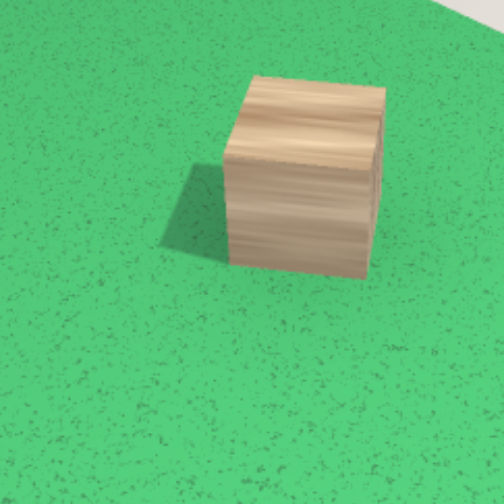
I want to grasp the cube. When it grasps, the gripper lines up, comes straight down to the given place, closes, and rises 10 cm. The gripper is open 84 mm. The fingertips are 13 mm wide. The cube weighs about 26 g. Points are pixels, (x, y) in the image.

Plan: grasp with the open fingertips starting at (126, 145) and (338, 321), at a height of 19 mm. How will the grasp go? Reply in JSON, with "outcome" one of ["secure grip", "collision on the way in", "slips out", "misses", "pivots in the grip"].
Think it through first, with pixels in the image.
Way in: clear.
The fingers overlap it by 16 mm from their tips.
They meet a corner or a slope.
That's too steep for friction to hold.
Answer: {"outcome": "slips out"}
